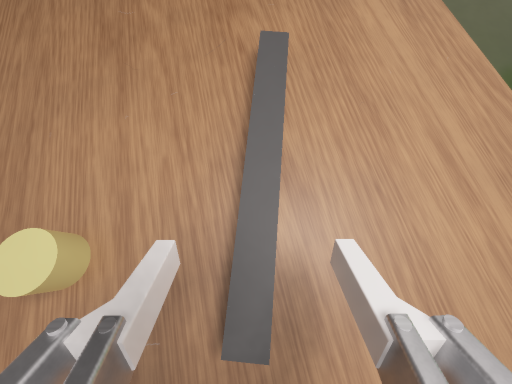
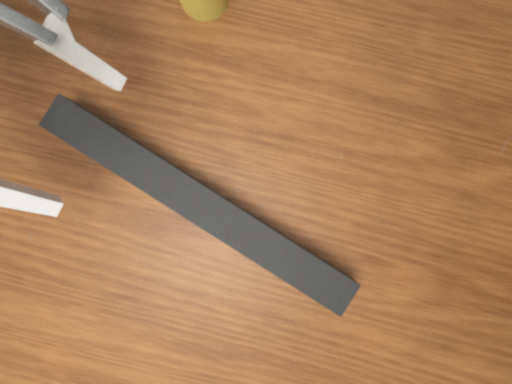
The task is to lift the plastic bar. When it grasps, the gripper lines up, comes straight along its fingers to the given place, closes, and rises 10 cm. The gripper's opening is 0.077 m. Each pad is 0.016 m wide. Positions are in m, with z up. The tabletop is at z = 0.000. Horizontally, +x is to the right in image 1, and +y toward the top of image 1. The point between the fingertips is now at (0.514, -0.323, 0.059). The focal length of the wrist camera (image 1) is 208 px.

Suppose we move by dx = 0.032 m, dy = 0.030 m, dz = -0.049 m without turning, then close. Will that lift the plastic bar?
No.

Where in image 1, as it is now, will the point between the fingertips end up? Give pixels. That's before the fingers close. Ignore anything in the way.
(297, 214)

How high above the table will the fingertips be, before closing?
0.010 m
